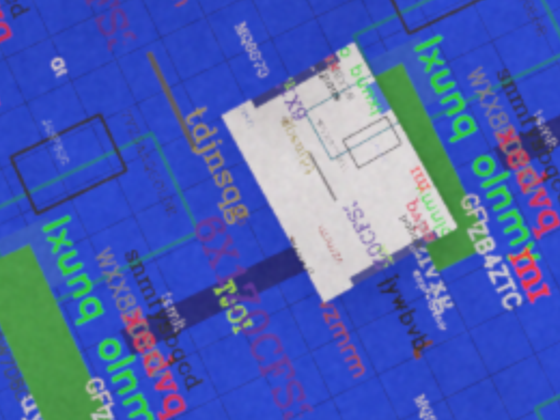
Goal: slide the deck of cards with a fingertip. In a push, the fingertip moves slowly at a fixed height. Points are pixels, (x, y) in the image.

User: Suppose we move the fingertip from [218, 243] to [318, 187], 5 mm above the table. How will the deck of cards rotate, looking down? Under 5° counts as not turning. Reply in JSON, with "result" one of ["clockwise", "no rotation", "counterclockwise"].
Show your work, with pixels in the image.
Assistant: In the image, it goes mostly right.
The center of mass is at [341, 172].
The push's line passes through the center of mass.
Pushing right, through the center of mass, slides it with almost no turn.
Answer: {"result": "no rotation"}
